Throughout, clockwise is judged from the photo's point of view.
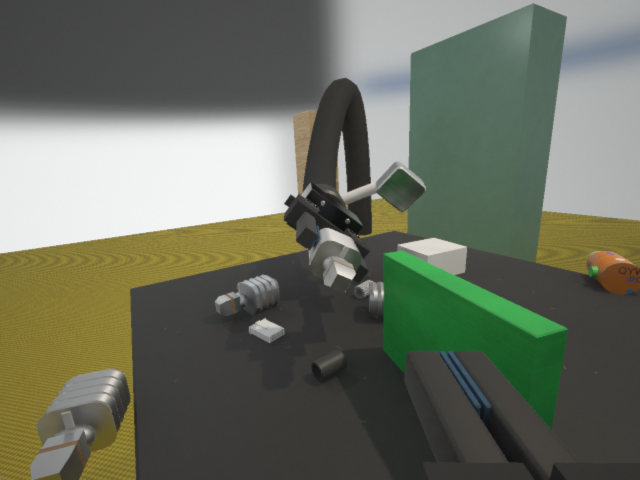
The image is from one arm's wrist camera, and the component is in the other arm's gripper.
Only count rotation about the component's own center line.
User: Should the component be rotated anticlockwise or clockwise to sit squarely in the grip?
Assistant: clockwise

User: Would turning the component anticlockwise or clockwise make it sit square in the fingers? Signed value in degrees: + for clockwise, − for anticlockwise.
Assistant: 11
